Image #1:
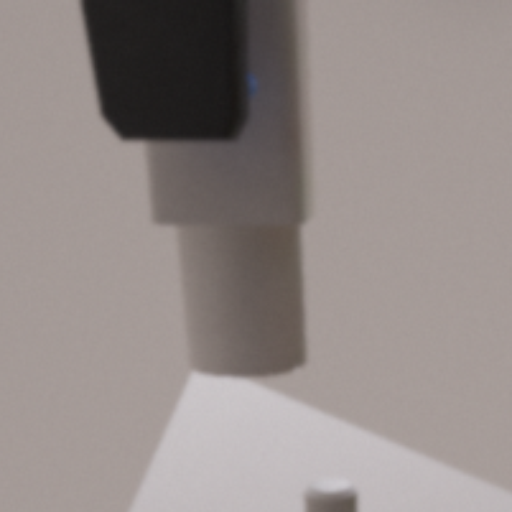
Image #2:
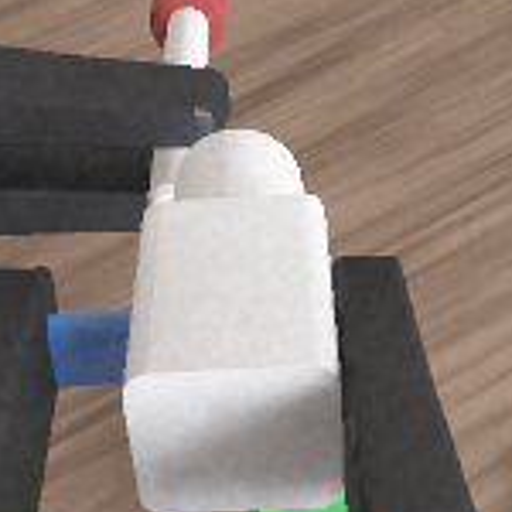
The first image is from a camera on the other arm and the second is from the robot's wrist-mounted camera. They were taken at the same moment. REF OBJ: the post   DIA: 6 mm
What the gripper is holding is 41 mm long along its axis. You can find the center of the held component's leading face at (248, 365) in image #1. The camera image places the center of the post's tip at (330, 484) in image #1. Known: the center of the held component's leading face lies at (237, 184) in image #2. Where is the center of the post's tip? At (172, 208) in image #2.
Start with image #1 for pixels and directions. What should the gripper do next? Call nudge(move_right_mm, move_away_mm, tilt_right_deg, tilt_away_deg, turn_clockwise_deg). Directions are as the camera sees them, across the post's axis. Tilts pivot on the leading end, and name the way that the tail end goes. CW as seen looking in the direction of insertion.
nudge(8.5, -9.5, 0, 0, 0)
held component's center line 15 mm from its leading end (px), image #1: (238, 222)
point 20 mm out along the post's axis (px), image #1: (324, 296)
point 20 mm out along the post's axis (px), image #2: (164, 308)
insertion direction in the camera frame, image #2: [0.00, -0.61, 0.79]
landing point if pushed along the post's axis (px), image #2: (238, 133)
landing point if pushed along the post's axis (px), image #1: (254, 461)
